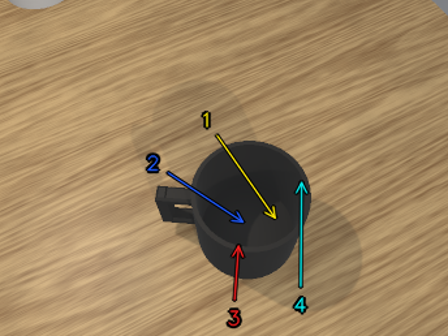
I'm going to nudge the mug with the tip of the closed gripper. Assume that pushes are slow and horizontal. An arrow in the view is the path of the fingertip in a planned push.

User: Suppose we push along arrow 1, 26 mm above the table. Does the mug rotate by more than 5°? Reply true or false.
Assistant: true
